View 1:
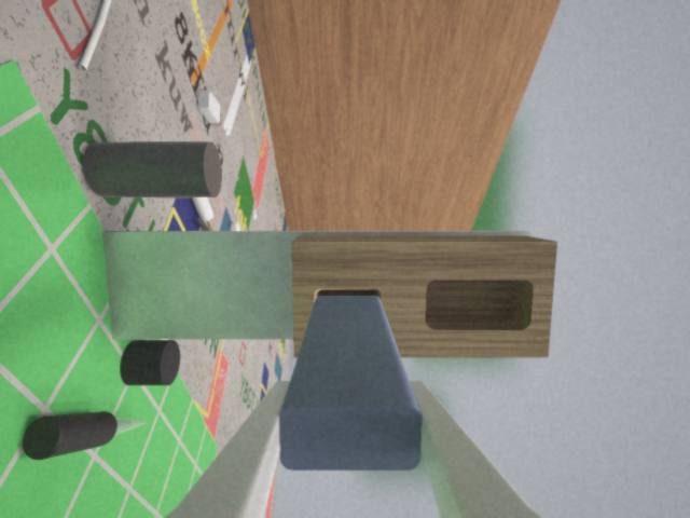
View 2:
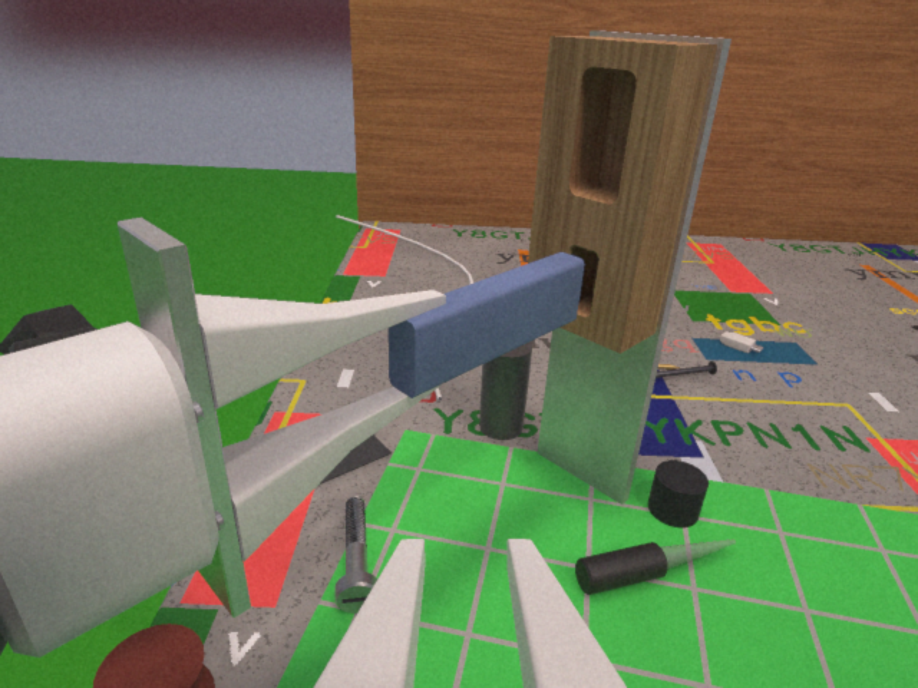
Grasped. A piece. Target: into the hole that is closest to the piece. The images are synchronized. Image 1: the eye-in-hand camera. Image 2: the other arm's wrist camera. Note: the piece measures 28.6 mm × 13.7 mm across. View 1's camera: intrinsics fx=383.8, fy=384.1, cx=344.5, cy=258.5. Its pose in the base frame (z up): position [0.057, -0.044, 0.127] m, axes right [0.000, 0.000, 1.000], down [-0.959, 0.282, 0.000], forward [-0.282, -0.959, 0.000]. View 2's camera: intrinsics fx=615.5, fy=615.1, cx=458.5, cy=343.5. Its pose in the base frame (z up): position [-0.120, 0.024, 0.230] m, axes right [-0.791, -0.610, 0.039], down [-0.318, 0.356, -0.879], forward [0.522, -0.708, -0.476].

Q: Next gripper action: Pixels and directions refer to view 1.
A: It's lined up and straight, so guide it straight in.
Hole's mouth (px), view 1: (347, 305)
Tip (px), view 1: (347, 311)
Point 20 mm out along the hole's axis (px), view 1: (348, 318)
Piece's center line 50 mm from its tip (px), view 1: (348, 357)
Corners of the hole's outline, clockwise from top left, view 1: (316, 290), (379, 290), (378, 320), (316, 320)
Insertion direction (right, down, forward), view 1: [0.00, -0.15, 0.99]
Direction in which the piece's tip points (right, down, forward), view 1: [0.00, -0.15, 0.99]
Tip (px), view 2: (567, 286)
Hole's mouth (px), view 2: (579, 281)
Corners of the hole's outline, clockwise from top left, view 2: (570, 245), (598, 254), (588, 316), (562, 306)
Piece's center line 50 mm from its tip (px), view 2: (486, 320)
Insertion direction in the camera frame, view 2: [0.71, -0.31, 0.63]
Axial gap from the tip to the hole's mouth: 9 mm
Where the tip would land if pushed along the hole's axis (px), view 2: (580, 281)
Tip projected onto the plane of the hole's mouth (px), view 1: (347, 305)
